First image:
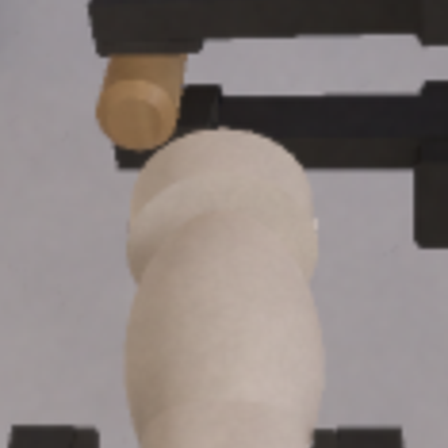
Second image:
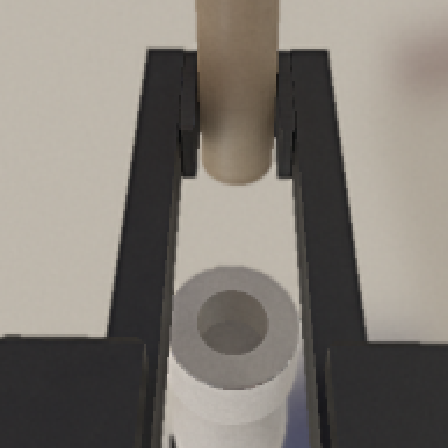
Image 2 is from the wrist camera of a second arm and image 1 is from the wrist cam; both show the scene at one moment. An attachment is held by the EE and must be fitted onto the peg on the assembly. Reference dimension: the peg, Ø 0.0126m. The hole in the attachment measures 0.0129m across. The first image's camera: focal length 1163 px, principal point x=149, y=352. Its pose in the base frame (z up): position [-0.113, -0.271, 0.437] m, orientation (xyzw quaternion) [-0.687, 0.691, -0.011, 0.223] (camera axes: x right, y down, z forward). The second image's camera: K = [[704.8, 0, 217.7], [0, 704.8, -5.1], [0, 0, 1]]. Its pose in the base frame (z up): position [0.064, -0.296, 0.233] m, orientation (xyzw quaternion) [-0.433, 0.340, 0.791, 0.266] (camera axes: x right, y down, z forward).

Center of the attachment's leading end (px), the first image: x=221, y=207
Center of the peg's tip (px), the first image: x=134, y=122
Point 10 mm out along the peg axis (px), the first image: x=126, y=158
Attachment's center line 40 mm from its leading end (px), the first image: x=223, y=413
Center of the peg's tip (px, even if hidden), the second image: x=236, y=165
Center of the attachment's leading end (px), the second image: x=232, y=321
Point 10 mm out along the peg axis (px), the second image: x=236, y=202
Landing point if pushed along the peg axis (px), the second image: x=232, y=237
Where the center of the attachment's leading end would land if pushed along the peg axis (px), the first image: x=231, y=112

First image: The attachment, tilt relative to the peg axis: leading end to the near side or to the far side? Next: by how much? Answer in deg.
Far side, 2 deg

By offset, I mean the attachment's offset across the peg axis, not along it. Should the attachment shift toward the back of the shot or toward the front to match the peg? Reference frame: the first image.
Toward the back

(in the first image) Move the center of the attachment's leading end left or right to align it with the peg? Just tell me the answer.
Left

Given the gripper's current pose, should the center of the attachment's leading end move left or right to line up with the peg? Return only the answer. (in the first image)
Left
